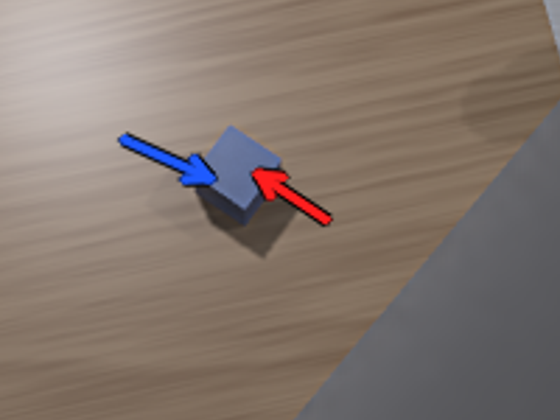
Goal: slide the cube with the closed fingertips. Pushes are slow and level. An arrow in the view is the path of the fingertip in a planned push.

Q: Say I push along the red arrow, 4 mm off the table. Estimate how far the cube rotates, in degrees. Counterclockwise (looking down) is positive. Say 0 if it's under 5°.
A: 31
